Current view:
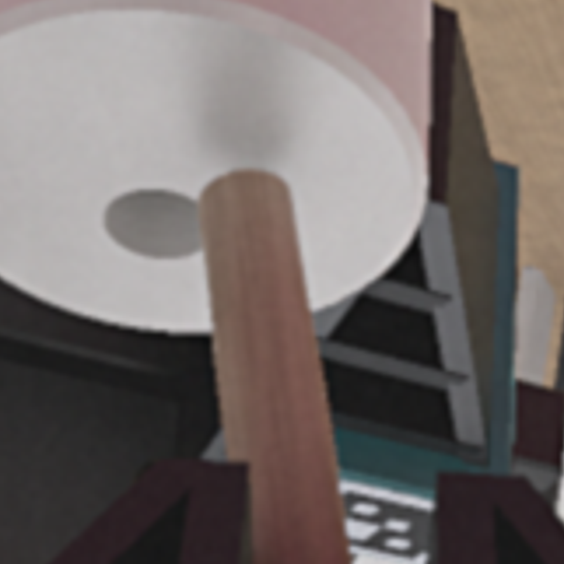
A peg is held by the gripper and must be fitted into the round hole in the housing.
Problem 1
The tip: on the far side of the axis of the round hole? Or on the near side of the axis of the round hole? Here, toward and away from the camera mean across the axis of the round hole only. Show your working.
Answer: Tip at (243, 191), round hole at (159, 225)
Gap along the axis ≈ 2.2 mm
Pushed straight in, it lands at (246, 164)
Its miss has a component of 71.1 px to the near side
Scale that way ≈ 9.97 px/mm
Offset = 71.1 / 9.97 = 7.1 mm
Answer: near side
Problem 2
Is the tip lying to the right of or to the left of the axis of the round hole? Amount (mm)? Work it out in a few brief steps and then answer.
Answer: Tip at (243, 191), round hole at (159, 225)
Gap along the axis ≈ 2.2 mm
Pushed straight in, it lands at (246, 164)
Its miss has a component of 78.9 px right
Scale that way ≈ 15.82 px/mm
Offset = 78.9 / 15.82 = 5.0 mm
Answer: right, 5.0 mm
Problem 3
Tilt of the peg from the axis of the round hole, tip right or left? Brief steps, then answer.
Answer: Tip at (243, 191)
20 mm back along its center line: (283, 471)
If it were straight, that would be at (212, 474)
The difference has a component of 69.2 px right
At about 18.47 px/mm, that's 69.2 / 18.47 = 3.7 mm
Its back end leans asin(3.7 / 20) = 11° that way, so its tip points left
Answer: left
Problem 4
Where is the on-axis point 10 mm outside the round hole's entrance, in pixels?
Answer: (140, 351)
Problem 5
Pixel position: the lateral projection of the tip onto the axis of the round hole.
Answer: (155, 251)
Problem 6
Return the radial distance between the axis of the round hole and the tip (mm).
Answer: 8.7 mm
